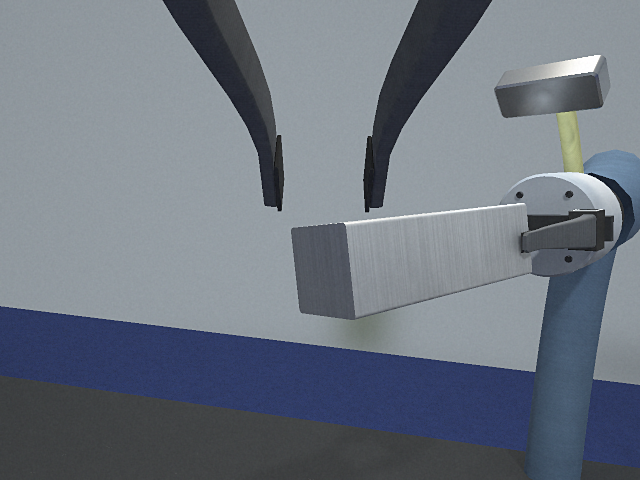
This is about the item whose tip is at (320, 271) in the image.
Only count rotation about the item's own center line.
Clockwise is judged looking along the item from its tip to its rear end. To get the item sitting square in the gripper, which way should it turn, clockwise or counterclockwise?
clockwise
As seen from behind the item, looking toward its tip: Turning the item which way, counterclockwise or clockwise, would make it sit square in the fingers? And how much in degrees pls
6° counterclockwise
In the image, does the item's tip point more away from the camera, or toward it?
toward
